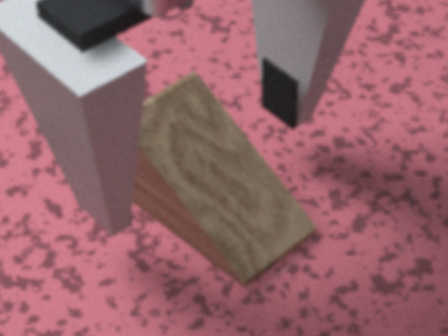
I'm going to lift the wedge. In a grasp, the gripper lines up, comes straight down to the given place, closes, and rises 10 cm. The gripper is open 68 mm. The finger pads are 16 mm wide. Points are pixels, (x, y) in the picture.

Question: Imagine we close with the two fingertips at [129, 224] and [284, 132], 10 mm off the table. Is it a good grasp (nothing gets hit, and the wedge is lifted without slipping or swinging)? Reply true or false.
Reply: true
